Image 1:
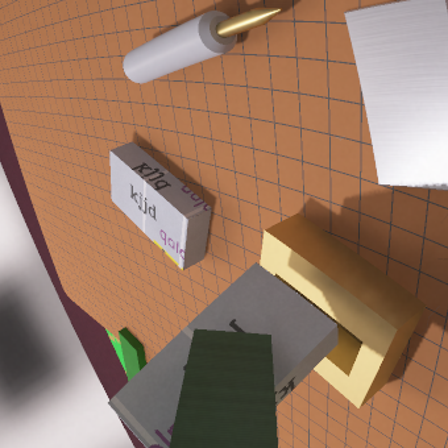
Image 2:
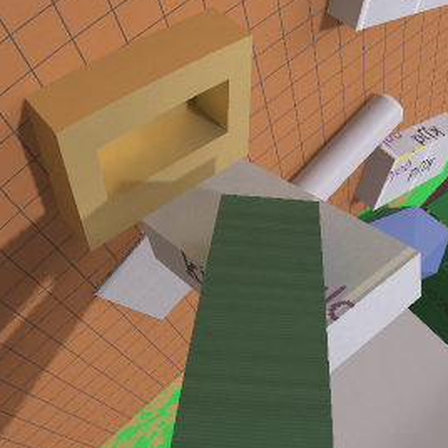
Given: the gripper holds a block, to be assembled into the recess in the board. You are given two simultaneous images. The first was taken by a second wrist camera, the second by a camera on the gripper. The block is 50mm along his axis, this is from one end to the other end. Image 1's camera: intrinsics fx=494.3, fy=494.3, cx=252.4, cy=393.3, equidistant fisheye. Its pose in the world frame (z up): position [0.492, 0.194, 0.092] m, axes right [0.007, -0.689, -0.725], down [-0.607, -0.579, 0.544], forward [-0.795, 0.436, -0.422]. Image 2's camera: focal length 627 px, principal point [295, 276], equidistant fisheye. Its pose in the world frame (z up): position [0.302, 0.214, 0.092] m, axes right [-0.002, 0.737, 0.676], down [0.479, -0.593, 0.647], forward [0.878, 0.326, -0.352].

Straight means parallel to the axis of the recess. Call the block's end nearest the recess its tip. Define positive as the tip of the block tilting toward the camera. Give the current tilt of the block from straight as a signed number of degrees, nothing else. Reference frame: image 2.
-18
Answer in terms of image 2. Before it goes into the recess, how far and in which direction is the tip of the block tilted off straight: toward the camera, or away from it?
18° away from the camera
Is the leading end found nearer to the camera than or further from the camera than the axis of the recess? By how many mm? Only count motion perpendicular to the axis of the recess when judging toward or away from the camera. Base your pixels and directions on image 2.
further, 12.9 mm
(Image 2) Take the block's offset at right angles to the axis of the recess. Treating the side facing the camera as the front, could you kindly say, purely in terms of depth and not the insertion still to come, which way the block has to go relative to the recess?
Toward the front
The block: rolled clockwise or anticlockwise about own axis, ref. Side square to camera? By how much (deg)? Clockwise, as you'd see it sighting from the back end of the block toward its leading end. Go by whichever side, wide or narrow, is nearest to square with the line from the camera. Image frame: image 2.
clockwise, 32 degrees
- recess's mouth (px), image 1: [312, 324]
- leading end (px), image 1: [297, 302]
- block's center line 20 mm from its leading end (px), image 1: [239, 358]
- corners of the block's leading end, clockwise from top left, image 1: [256, 261], [337, 324], [338, 344], [262, 283]
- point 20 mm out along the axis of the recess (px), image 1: [260, 362]
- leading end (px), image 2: [198, 206]
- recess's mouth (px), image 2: [168, 139]
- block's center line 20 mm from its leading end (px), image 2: [256, 244]
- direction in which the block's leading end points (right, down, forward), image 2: [-0.66, -0.44, 0.61]
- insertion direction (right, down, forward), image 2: [-0.68, -0.65, 0.35]
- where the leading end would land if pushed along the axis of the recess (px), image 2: [175, 183]
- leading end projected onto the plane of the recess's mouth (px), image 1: [320, 287]
